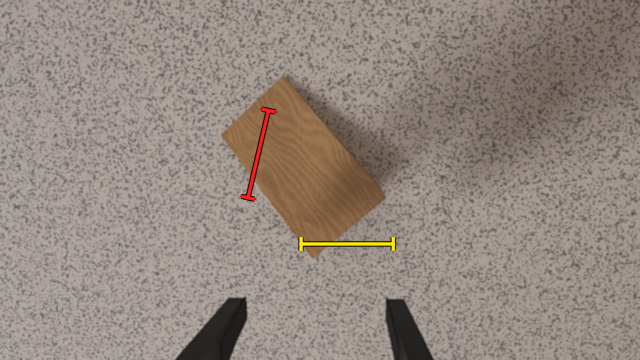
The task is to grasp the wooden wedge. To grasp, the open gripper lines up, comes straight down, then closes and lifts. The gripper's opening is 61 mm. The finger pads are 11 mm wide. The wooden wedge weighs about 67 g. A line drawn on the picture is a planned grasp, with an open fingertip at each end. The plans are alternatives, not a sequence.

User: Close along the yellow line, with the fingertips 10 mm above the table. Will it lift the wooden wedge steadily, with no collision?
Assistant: No

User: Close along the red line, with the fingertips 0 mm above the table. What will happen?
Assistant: A finger hits the wooden wedge on the way in.
